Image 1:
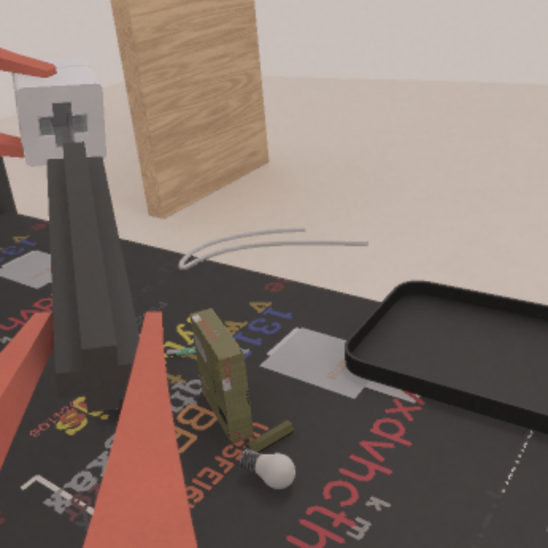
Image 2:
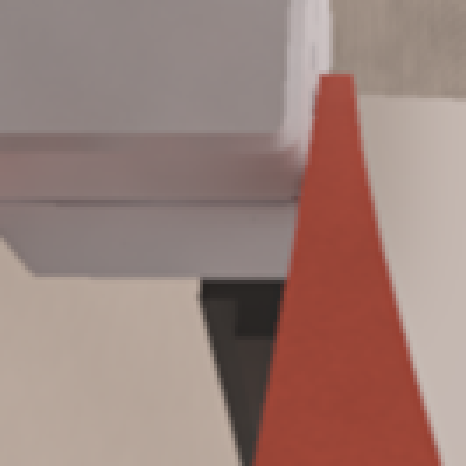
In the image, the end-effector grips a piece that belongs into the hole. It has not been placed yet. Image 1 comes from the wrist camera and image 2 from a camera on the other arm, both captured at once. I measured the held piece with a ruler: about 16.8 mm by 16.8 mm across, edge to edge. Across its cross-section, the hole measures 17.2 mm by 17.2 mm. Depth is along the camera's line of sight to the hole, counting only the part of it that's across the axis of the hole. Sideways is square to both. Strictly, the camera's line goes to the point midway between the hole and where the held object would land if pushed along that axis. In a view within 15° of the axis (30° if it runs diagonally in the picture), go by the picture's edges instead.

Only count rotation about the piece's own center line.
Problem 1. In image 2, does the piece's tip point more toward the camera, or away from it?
toward

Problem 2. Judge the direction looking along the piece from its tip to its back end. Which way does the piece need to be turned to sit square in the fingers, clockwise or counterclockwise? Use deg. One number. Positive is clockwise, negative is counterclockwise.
2
